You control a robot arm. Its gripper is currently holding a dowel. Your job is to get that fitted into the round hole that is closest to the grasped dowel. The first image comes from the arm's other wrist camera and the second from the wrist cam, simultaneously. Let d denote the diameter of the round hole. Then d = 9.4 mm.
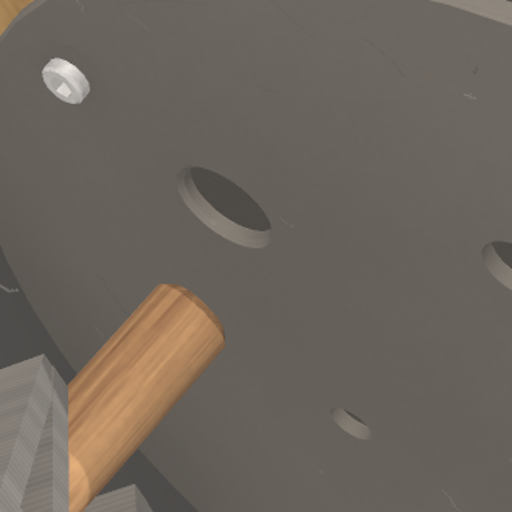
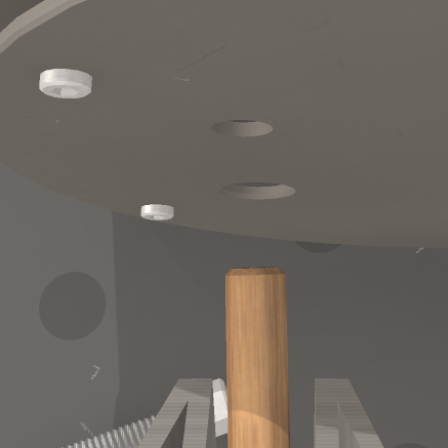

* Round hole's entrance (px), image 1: [223, 207]
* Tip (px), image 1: [197, 309]
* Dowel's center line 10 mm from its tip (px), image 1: [120, 395]
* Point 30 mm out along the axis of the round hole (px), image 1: [28, 469]
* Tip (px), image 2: [255, 267]
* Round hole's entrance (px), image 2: [256, 191]
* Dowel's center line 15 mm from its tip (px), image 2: [257, 390]
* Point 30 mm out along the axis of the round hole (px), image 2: [253, 426]
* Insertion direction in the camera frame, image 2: [0.00, -0.94, 0.34]
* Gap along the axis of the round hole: 11.0 mm
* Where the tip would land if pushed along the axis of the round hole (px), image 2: [256, 183]
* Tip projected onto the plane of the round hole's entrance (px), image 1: [263, 217]

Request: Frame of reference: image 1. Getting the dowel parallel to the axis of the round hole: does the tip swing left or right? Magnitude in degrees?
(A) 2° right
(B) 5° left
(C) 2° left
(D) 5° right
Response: B

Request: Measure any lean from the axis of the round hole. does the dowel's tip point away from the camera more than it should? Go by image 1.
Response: no

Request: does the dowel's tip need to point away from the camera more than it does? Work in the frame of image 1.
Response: yes

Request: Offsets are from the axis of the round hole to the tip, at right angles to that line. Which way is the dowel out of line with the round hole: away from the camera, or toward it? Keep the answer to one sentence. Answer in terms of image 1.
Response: It is out of line toward the camera.

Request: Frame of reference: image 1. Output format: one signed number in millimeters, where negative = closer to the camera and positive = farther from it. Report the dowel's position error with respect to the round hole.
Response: -3.3
